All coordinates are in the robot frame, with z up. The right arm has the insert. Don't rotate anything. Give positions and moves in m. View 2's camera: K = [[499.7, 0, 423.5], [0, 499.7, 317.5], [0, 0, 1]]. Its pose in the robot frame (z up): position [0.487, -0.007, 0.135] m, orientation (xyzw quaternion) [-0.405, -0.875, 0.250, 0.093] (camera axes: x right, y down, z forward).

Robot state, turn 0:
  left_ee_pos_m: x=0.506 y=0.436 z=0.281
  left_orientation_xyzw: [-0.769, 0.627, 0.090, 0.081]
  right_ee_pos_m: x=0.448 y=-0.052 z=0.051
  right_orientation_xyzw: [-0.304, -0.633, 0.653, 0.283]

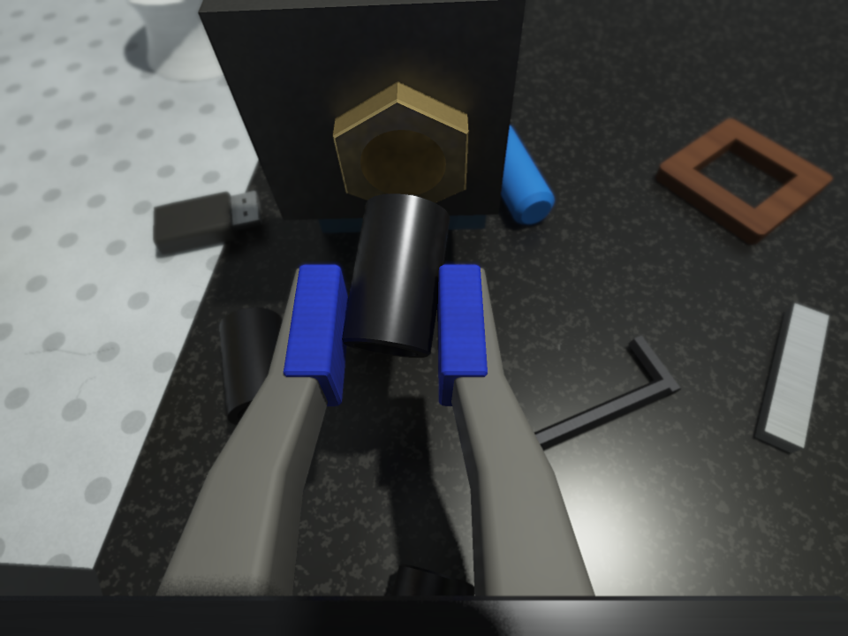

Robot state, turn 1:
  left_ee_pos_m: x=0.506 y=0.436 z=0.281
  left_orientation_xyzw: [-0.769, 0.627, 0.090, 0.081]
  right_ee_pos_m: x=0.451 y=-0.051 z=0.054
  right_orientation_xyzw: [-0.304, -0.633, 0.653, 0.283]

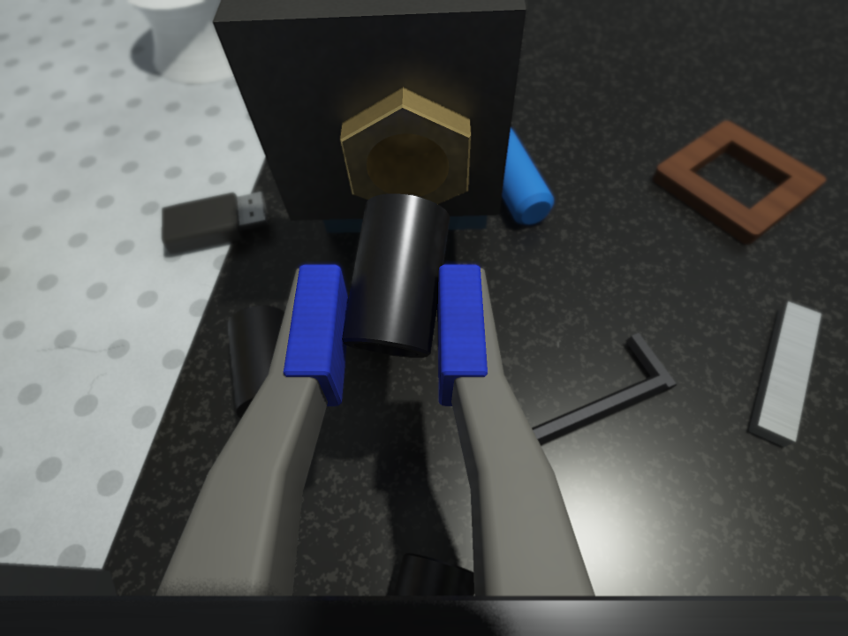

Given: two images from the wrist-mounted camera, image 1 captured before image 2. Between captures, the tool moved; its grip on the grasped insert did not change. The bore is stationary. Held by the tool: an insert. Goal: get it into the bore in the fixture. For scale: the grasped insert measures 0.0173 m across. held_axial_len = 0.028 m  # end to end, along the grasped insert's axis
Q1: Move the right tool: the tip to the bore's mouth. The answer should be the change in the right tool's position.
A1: x=-0.010 y=-0.009 z=0.000

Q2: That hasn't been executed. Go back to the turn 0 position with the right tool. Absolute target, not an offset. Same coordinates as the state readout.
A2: x=0.448 y=-0.052 z=0.051
